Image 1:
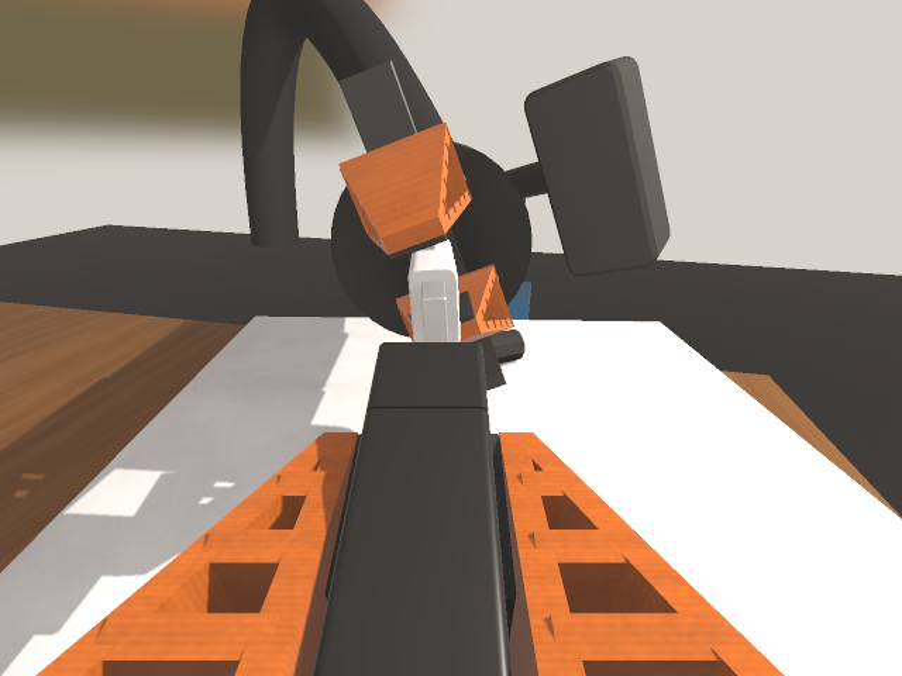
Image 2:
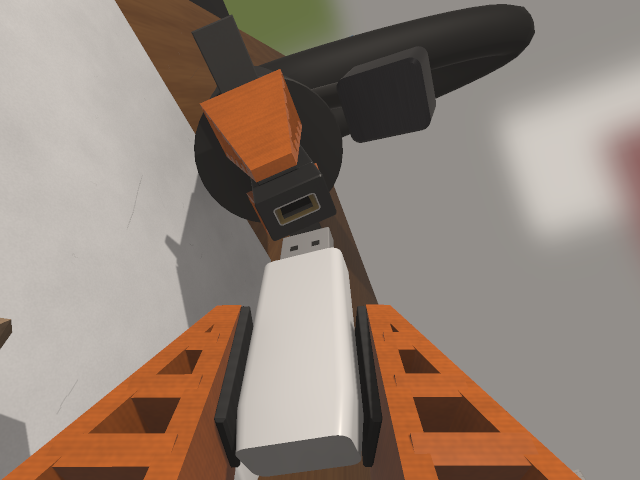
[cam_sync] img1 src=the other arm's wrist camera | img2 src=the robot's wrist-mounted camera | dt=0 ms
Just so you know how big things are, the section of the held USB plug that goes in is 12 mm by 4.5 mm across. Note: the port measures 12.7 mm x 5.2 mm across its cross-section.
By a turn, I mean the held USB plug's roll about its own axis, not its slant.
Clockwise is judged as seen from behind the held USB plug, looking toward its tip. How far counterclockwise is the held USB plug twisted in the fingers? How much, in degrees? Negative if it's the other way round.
16.9
